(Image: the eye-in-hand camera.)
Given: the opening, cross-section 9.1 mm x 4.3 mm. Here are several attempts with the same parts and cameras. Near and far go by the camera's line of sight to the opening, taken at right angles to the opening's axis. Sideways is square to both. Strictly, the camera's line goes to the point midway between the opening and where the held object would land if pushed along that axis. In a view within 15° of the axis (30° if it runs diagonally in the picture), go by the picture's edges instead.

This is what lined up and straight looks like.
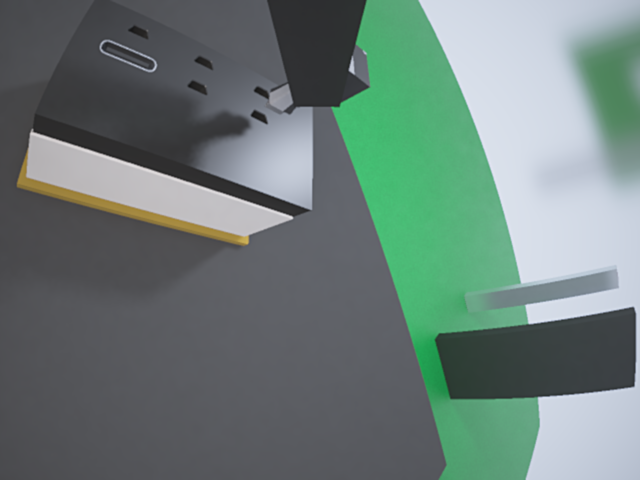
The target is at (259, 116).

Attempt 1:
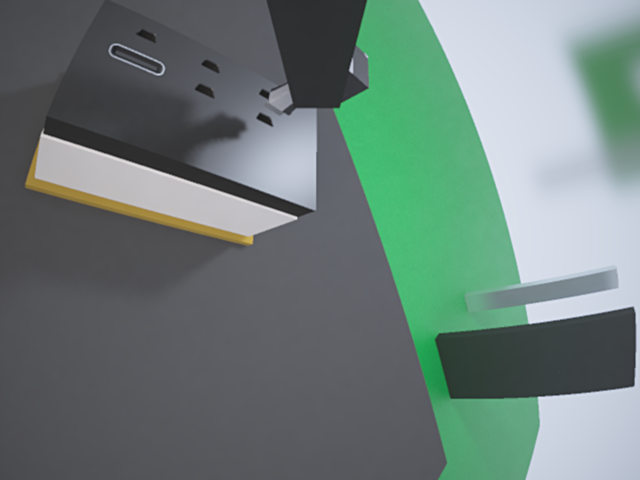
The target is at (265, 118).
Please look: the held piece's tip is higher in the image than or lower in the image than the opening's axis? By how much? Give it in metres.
Higher, 0.0022 m
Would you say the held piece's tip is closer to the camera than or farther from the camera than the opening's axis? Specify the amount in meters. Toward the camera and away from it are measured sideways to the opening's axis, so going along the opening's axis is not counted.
Closer, 0.0035 m
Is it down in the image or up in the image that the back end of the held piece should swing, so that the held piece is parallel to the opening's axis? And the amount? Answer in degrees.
Up, 0.1°
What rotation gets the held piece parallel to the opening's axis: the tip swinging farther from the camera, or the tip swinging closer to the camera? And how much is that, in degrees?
Farther, 0.2°
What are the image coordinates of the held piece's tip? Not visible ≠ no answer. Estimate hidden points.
(272, 107)
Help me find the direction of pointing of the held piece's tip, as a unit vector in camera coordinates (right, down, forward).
[-0.72, 0.21, 0.66]

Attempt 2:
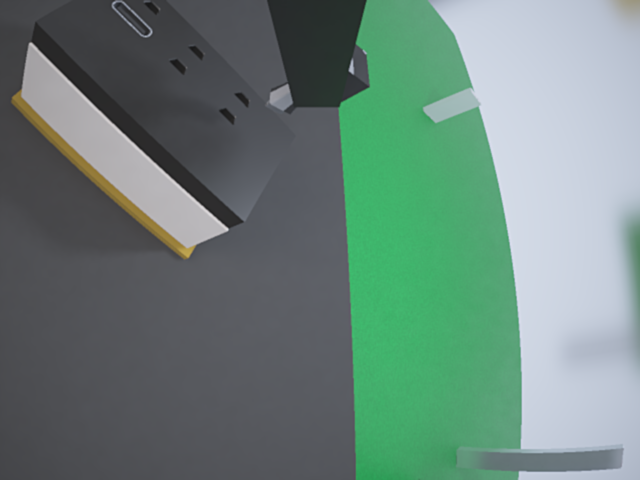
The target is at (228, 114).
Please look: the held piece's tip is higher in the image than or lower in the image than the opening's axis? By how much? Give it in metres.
Lower, 0.0090 m
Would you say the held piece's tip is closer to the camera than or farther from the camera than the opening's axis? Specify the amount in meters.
Farther, 0.0077 m
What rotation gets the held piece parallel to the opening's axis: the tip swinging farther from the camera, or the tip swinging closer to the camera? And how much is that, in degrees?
Closer, 0.9°
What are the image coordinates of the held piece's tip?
(273, 106)
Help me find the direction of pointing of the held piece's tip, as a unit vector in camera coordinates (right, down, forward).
[-0.71, 0.20, 0.68]

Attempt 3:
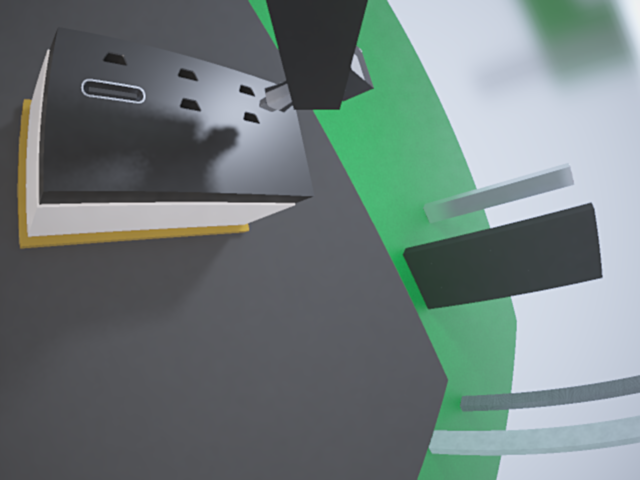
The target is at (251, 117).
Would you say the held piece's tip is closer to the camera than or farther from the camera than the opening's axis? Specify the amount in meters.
Closer, 0.0024 m
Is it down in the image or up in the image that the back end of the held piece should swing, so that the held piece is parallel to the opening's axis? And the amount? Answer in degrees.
Up, 3.8°
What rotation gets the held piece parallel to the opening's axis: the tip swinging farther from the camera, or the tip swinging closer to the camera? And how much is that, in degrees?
Farther, 6.4°
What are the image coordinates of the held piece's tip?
(264, 105)
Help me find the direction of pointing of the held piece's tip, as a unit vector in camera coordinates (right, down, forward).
[-0.83, 0.23, 0.51]

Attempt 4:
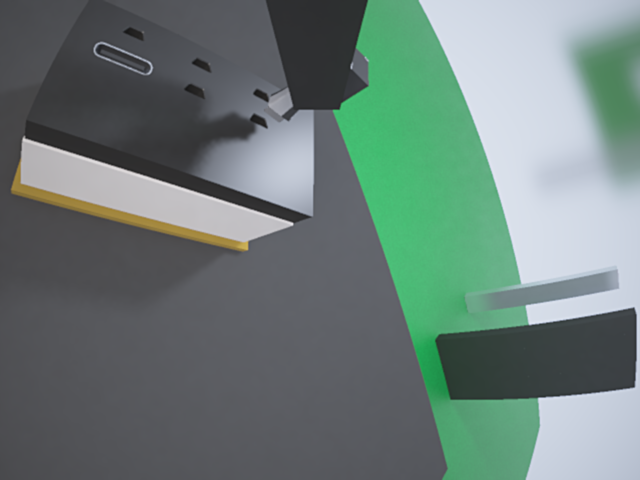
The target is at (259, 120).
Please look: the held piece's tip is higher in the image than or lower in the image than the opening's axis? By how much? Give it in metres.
Lower, 0.0010 m
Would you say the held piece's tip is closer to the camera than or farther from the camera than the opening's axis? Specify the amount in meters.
Farther, 0.0013 m
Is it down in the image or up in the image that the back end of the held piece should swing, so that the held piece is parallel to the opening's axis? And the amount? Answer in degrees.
Down, 3.2°
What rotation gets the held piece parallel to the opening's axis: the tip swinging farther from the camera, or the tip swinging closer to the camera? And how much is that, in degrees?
Farther, 4.3°
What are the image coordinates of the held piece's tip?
(272, 114)
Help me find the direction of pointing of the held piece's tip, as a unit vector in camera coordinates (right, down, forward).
[-0.71, 0.30, 0.63]
